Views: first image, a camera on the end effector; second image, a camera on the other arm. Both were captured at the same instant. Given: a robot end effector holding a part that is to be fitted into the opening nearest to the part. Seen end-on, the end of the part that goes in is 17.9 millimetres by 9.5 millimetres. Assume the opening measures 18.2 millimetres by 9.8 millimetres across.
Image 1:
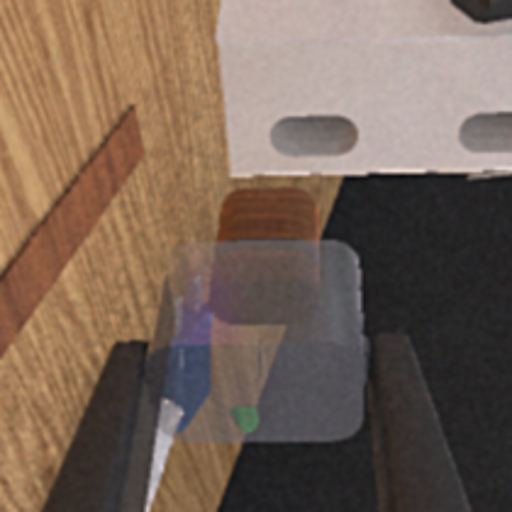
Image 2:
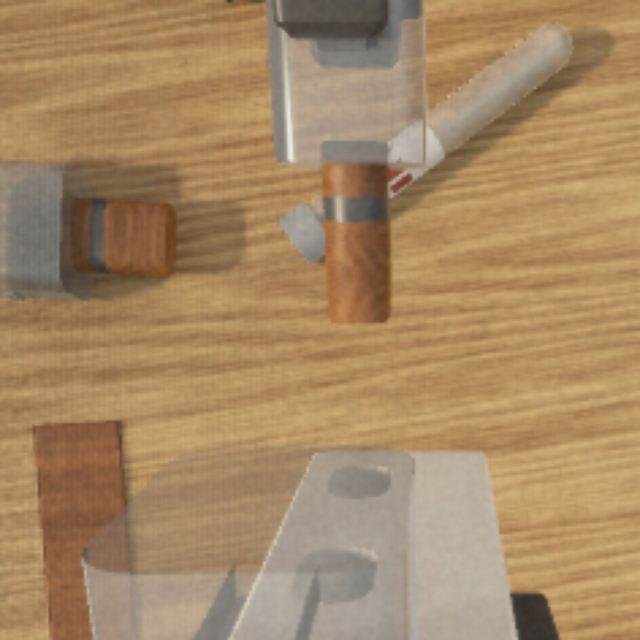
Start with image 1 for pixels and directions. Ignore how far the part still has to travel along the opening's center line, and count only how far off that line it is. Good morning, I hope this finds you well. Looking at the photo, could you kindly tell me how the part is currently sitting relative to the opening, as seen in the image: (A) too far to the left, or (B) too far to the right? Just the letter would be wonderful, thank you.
A

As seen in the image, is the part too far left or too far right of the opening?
Too far left

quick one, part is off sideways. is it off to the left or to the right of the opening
to the left
